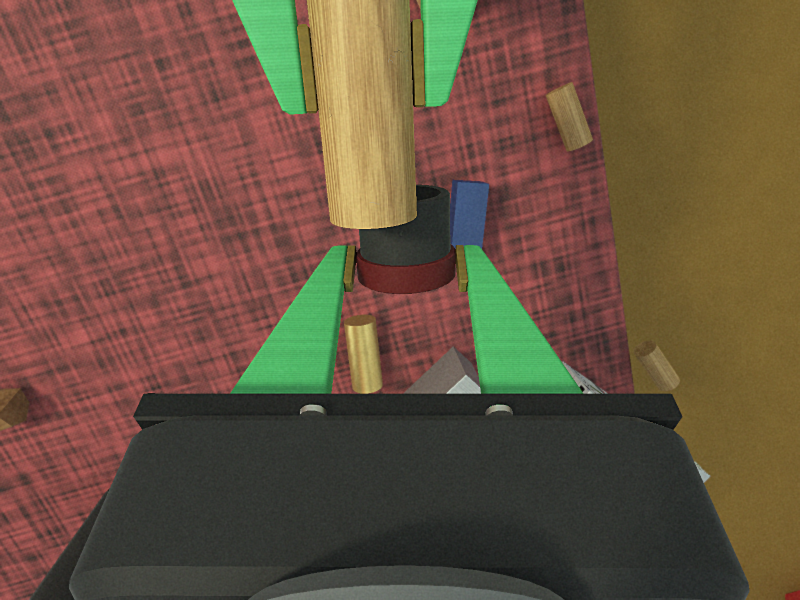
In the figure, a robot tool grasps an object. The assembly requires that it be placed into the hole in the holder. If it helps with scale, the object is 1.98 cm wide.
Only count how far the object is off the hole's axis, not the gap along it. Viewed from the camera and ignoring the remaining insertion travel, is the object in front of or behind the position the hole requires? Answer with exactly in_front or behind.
in_front
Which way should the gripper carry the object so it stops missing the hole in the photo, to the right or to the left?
It should carry it to the right.
